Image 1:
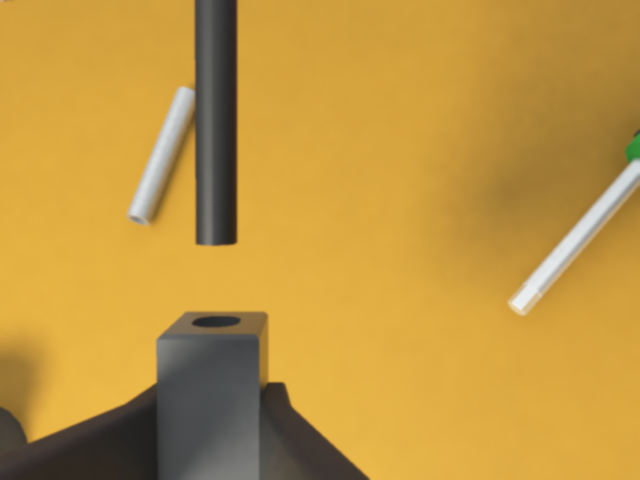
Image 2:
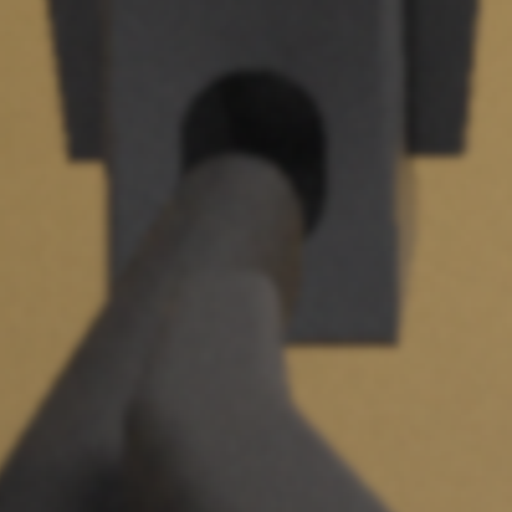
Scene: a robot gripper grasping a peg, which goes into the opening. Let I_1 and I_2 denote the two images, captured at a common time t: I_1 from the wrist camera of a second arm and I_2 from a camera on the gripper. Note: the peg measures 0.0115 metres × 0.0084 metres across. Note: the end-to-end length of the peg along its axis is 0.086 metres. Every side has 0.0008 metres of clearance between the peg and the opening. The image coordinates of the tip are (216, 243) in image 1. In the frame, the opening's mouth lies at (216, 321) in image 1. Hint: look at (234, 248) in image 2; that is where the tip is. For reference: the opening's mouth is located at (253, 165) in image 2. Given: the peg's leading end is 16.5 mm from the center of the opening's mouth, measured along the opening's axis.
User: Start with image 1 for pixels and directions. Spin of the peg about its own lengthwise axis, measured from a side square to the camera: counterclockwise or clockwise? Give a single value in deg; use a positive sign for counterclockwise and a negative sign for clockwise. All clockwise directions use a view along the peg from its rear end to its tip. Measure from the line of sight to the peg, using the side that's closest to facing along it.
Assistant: -8.2
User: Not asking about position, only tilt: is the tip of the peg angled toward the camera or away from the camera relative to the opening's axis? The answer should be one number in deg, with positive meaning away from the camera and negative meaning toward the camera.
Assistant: 1.2
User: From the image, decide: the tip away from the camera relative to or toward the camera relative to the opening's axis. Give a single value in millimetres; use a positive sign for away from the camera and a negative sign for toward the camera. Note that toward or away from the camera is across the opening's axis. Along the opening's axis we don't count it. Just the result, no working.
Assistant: 2.0
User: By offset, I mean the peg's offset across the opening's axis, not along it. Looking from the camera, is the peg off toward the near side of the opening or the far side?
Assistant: Far side
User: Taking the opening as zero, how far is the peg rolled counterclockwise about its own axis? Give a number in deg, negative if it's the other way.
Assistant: 0.0
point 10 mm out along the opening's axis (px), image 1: (216, 274)
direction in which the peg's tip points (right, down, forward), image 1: [-0.01, 1.00, 0.08]
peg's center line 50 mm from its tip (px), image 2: (131, 457)
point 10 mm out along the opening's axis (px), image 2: (240, 195)
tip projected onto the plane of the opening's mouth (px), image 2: (255, 195)
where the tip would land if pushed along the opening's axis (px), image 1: (217, 319)
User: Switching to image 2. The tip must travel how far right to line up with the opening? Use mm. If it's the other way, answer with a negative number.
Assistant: -0.2
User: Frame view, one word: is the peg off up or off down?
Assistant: down
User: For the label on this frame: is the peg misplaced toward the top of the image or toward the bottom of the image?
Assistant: Bottom
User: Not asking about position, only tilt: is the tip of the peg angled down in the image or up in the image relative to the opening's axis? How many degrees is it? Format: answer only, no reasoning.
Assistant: down, 1.1°
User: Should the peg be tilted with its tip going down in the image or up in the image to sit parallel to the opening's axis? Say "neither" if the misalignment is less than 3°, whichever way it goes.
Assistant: neither
